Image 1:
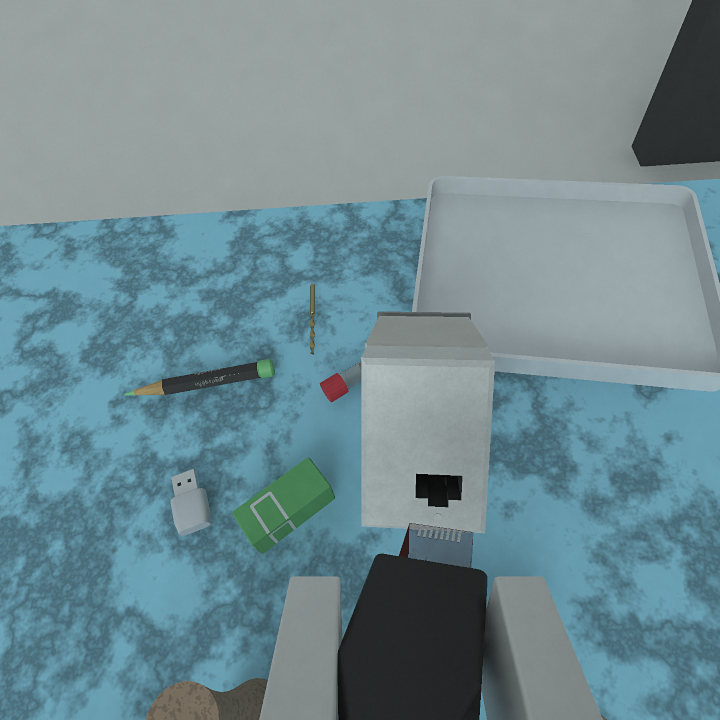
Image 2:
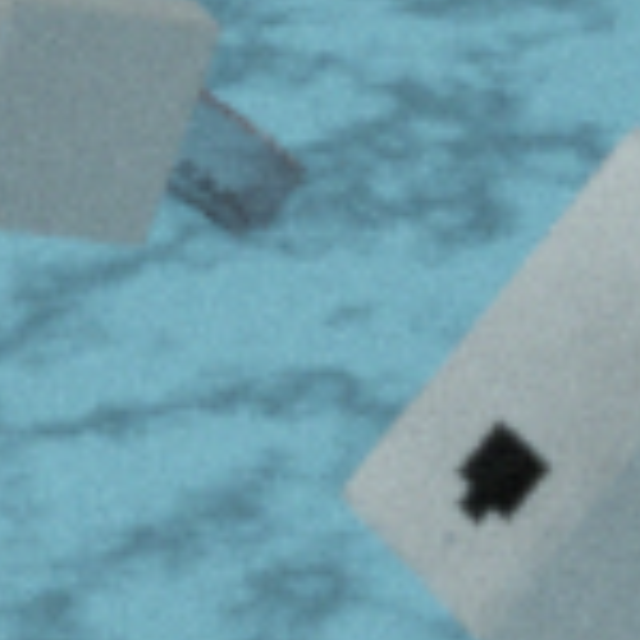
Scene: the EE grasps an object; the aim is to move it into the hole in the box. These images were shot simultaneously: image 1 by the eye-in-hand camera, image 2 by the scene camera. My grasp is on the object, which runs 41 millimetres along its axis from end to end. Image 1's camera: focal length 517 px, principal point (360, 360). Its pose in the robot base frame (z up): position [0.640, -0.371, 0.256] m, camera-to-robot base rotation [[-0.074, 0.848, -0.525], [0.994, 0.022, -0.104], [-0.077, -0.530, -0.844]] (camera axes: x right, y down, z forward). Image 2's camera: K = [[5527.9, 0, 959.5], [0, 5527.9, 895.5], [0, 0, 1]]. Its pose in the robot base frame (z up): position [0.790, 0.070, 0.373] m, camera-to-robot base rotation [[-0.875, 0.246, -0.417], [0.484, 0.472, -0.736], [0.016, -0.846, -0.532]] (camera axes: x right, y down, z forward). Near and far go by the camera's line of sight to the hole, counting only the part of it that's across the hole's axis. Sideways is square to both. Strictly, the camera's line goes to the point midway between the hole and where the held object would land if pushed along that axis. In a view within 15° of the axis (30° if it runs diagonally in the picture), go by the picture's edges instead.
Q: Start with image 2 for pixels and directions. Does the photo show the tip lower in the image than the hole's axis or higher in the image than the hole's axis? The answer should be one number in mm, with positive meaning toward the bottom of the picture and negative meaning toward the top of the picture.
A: -8.7
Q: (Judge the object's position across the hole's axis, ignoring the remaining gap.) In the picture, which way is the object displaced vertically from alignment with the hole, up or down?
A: Up
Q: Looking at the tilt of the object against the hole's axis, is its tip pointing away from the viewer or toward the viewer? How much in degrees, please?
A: toward, 10°
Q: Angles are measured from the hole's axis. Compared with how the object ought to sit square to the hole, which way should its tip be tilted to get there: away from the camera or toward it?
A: Away from the camera
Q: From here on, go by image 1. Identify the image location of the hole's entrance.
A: (438, 487)
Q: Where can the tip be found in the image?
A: (440, 542)
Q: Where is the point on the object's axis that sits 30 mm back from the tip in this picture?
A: (412, 677)
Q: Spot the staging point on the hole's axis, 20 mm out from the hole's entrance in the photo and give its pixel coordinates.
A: (442, 528)
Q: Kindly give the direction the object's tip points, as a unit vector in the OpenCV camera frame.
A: [0.27, -0.26, 0.93]
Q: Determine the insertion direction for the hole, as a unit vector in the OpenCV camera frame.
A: [0.11, -0.22, 0.97]
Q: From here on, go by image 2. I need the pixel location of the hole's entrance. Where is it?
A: (503, 470)
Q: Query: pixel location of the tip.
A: (270, 184)
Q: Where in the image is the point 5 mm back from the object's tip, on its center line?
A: (228, 155)
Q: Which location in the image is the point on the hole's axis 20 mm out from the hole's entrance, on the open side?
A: (362, 368)
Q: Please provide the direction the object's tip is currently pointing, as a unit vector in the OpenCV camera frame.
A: [0.70, 0.46, 0.54]
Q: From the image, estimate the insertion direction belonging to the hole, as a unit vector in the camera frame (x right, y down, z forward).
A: [0.61, 0.43, 0.67]
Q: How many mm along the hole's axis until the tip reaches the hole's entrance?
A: 39.5 mm
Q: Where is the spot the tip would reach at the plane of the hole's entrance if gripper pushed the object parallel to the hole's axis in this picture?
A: (552, 394)
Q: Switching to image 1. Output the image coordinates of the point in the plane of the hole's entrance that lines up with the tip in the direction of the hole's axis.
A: (433, 456)
